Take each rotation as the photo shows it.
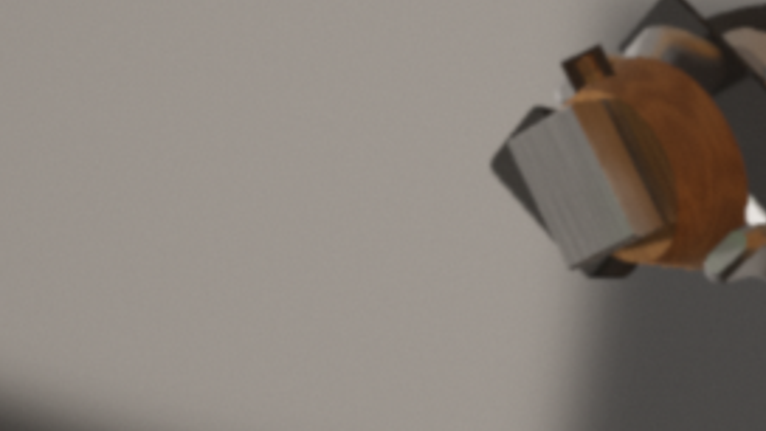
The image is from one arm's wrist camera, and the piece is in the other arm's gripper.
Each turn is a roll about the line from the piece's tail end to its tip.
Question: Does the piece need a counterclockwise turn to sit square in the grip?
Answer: Yes
